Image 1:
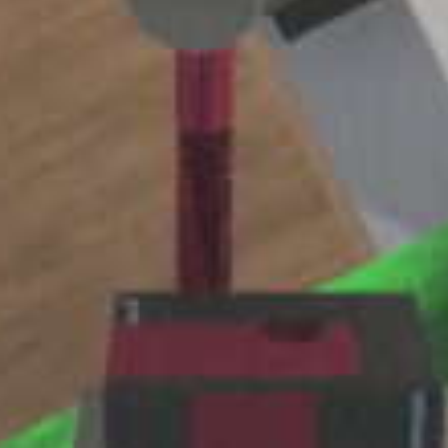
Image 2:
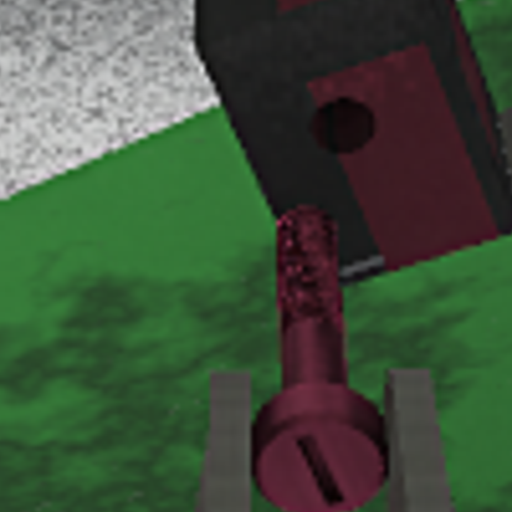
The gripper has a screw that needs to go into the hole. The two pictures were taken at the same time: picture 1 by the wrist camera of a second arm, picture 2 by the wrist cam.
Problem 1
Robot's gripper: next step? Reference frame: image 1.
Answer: Shift the screw 9.1 mm right and 6.8 mm closer to the camera. Then guide it straight in.
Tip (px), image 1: [203, 286]
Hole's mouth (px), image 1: [293, 330]
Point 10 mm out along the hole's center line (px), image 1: [295, 235]
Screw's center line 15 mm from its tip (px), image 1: [204, 148]
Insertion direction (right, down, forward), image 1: [0.00, 0.94, 0.33]
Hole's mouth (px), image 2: [343, 126]
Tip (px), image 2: [305, 230]
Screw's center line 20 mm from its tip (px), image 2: [313, 360]
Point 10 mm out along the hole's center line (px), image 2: [349, 185]
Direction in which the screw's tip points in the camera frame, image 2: [-0.01, -0.51, 0.86]
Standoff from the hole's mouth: 1.5 mm
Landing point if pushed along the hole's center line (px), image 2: [305, 221]
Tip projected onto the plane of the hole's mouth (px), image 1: [203, 300]
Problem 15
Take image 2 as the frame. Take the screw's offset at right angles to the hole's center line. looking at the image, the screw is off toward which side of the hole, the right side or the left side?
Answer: the left side
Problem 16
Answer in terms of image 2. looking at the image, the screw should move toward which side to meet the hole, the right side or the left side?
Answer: the right side
